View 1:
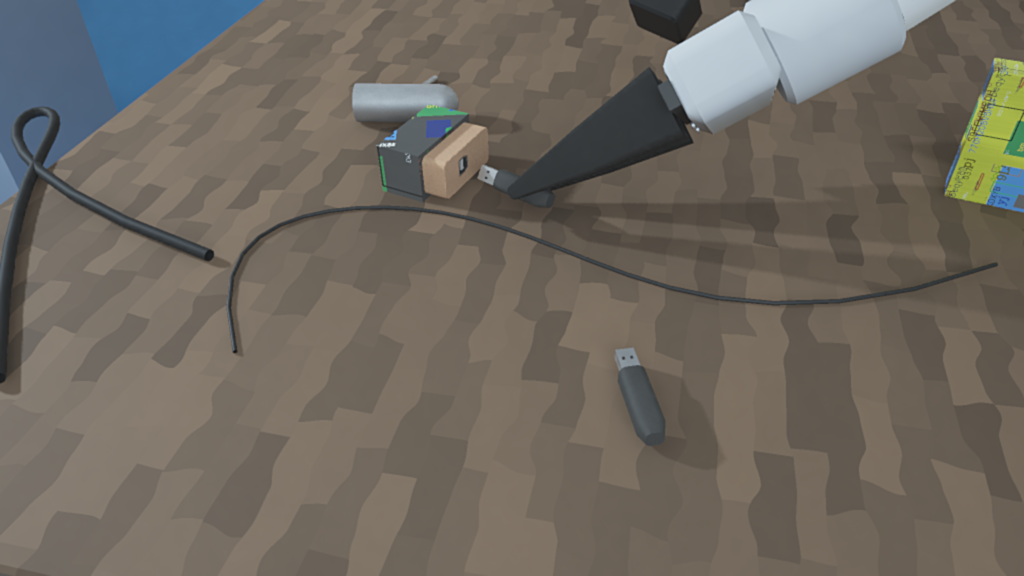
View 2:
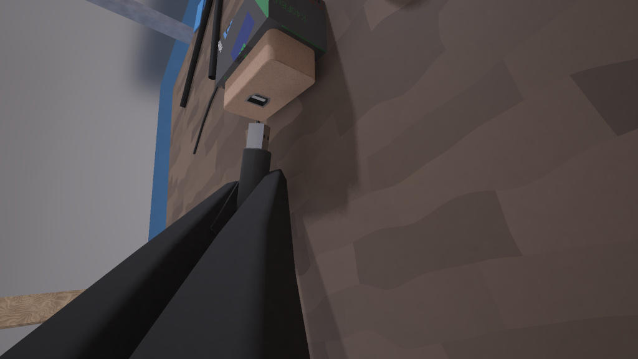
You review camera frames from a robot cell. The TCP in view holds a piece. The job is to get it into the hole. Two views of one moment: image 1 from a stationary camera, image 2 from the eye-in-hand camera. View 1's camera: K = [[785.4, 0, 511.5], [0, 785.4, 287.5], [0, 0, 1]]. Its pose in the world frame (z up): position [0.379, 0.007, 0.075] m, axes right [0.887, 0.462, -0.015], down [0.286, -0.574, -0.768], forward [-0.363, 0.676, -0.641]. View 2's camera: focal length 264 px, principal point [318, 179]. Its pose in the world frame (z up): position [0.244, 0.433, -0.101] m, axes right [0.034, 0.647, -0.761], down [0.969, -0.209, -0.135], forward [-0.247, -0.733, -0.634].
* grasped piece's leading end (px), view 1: [483, 172]
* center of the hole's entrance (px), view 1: [463, 164]
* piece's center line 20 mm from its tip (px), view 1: [511, 184]
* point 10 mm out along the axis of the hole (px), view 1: [478, 168]
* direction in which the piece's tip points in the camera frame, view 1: [-0.78, -0.40, 0.49]
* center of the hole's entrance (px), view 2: [258, 100]
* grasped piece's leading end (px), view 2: [260, 125]
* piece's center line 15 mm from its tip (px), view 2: [256, 156]
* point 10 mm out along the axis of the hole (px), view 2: [258, 119]
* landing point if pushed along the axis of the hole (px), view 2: [261, 101]
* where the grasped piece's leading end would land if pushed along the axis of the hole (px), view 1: [463, 166]

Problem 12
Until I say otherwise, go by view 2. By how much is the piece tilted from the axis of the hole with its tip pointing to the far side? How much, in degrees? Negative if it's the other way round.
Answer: -10

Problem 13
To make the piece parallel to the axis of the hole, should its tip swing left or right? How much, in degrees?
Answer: 5 degrees left

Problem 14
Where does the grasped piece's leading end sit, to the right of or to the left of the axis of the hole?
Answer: right

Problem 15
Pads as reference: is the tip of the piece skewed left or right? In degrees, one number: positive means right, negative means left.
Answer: +17

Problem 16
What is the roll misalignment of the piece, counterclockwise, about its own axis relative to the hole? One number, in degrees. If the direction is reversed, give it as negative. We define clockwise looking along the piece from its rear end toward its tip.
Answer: -32

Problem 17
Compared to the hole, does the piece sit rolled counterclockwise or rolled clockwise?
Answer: clockwise

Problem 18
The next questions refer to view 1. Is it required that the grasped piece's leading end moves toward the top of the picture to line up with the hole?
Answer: yes
